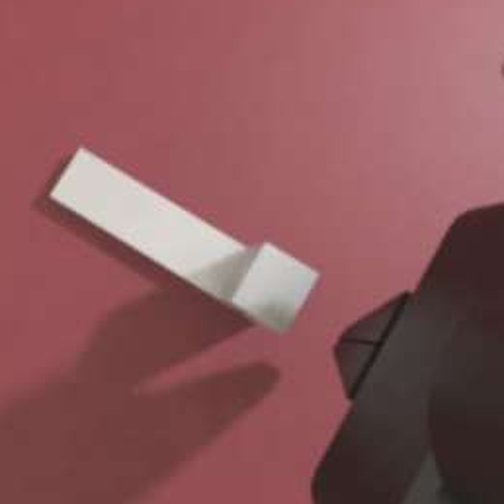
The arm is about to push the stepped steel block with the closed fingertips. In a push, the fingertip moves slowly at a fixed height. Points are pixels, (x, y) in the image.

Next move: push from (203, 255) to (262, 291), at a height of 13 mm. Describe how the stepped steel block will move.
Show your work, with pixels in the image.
In the image, it goes mostly right.
The center of mass is at (214, 260).
The push's line passes through the center of mass.
Pushing right, through the center of mass, slides it with almost no turn.
Answer: It slides along with almost no turn.
